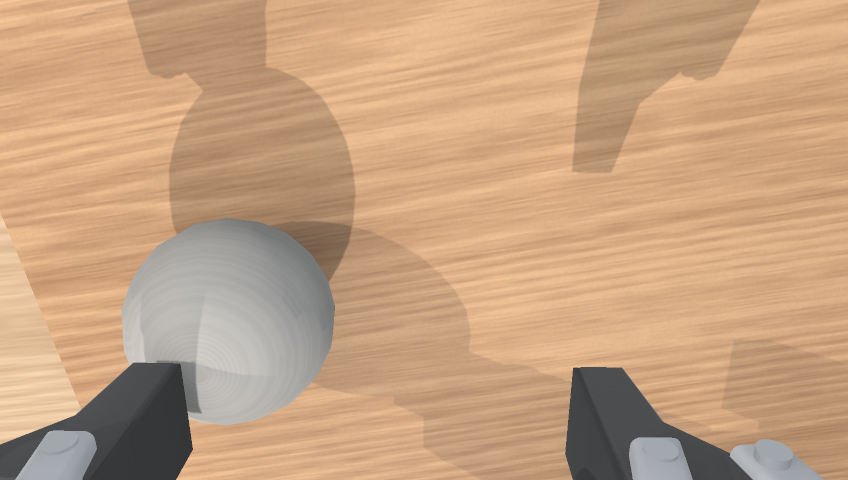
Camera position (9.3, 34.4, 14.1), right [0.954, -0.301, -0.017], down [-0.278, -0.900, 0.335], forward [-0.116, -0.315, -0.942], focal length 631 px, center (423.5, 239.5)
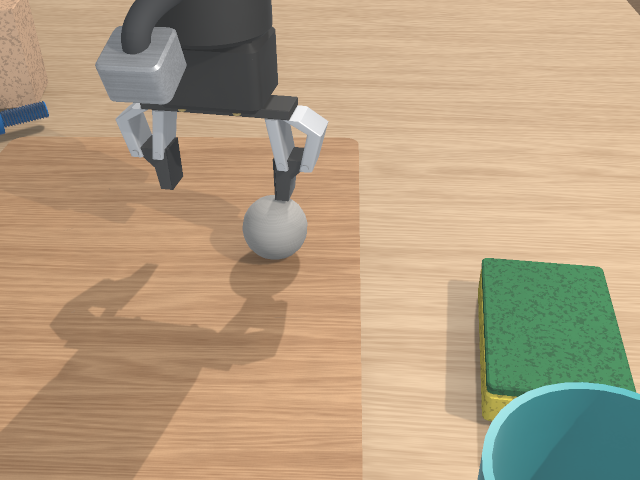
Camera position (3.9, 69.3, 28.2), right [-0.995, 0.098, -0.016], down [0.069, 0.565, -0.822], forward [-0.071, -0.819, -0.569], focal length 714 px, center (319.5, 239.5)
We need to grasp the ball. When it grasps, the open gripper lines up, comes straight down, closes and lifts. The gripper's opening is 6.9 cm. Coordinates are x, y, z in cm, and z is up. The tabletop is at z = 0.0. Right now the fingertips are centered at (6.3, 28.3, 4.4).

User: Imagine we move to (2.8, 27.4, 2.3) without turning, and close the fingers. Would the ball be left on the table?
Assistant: Yes.
